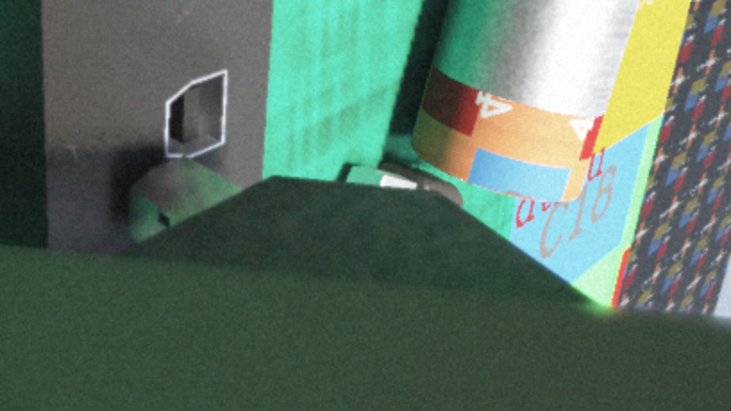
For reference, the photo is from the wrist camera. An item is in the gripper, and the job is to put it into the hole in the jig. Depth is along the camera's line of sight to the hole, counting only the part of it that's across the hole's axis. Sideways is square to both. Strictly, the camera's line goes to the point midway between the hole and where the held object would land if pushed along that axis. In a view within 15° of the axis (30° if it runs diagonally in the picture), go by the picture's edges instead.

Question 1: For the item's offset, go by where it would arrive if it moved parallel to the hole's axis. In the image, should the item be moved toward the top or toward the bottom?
Top
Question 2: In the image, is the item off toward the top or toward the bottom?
Bottom
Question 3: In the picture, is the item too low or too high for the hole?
It's too low in the picture.
